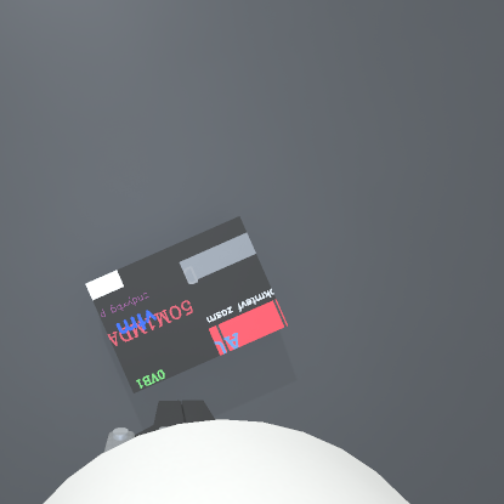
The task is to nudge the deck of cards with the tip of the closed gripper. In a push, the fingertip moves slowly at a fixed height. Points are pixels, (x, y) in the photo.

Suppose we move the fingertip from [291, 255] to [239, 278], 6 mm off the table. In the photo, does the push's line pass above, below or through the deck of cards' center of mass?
Through it

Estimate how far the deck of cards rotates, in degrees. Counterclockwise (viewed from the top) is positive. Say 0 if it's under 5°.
0
